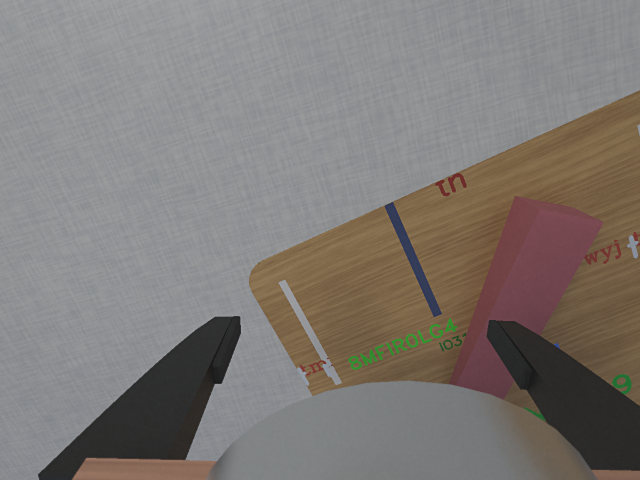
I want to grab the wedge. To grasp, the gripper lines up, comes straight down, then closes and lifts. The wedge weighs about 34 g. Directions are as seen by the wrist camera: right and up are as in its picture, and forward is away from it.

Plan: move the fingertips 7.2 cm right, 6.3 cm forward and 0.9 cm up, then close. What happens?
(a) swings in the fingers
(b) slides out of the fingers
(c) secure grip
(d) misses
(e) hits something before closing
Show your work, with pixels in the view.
Open fingertips: [430, 275] and [594, 277]
Their height above the table: 0.6 cm
Way in: clear.
The fingers overlap it by 1.2 cm from their tips.
Width at the pads: 2.5 cm
Once gripped, the pads press on it about 10° from head-on.
Weight: about 34 g
Center of mass: [515, 301], 1.1 cm horizontally from the middle of where it's gripped
The pads can hold that.
Answer: c
